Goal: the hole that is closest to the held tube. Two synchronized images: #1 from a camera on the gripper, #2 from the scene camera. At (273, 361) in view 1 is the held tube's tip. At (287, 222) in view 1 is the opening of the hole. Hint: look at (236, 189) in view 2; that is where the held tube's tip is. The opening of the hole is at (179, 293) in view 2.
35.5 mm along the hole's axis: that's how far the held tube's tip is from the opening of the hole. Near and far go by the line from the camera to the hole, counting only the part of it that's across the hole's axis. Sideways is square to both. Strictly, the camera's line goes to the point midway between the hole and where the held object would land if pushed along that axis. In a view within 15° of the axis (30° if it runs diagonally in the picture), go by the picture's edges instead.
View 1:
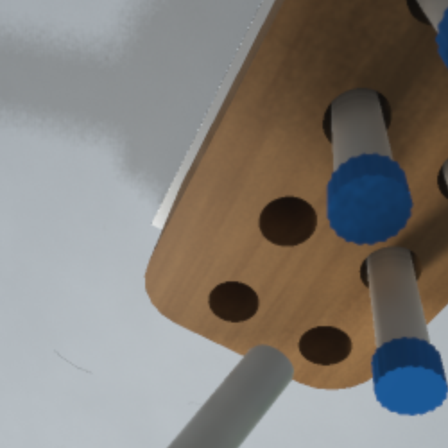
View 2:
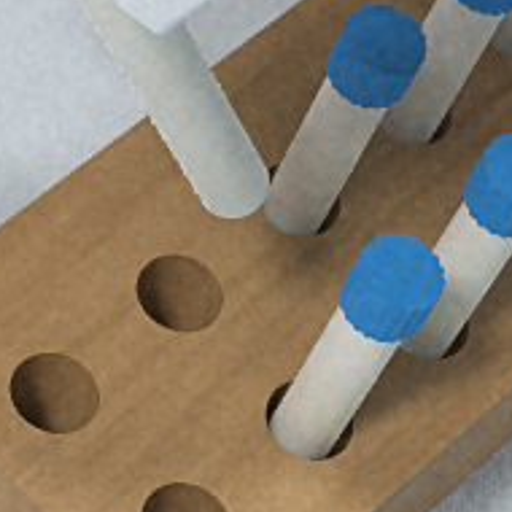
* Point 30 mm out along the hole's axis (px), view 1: (280, 305)
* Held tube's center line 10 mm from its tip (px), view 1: (238, 403)
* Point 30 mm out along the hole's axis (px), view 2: (244, 166)
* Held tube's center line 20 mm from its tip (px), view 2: (188, 107)
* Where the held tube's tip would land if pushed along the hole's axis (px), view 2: (159, 339)
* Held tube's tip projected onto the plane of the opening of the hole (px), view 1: (283, 254)
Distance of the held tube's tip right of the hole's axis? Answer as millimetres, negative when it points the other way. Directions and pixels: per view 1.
-0.3
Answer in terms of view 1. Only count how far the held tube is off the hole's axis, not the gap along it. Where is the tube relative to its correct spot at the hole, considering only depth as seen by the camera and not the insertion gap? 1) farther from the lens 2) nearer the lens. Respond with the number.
1
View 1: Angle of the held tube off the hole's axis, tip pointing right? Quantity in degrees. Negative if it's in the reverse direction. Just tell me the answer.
27
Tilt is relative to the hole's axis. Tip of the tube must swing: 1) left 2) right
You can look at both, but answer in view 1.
1
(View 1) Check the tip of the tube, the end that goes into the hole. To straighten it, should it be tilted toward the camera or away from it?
Away from it
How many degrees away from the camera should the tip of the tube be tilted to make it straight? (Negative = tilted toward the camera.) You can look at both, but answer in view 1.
15°
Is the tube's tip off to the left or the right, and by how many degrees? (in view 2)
The right, 26°
